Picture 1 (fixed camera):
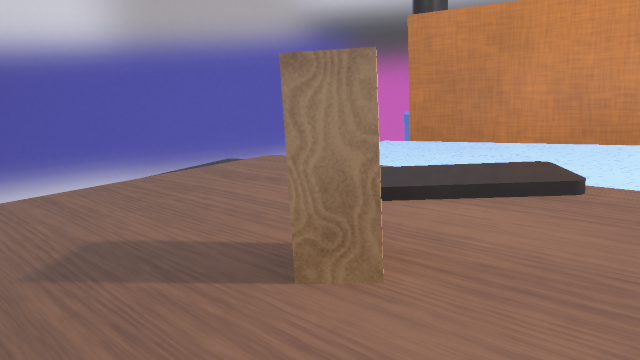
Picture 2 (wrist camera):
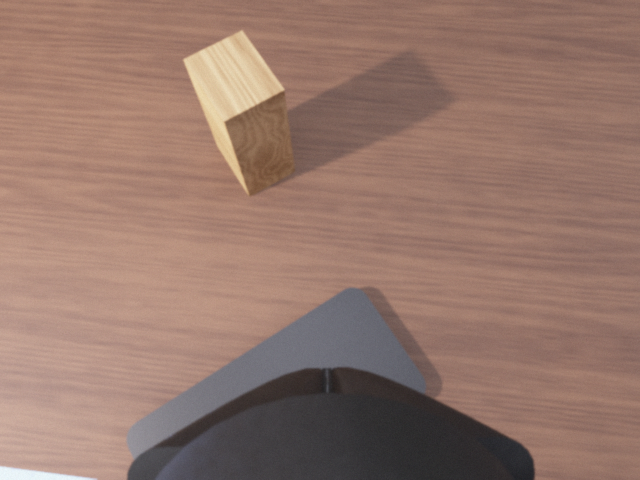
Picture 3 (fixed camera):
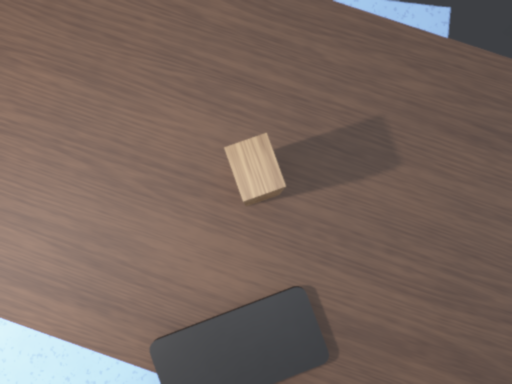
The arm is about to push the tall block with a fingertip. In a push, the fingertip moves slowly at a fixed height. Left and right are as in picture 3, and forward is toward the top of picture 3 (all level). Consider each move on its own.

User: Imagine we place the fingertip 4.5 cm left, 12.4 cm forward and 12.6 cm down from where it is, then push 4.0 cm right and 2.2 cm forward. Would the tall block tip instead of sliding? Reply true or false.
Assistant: false

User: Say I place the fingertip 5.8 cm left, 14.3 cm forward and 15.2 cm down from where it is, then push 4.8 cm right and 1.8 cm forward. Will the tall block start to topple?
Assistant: No.
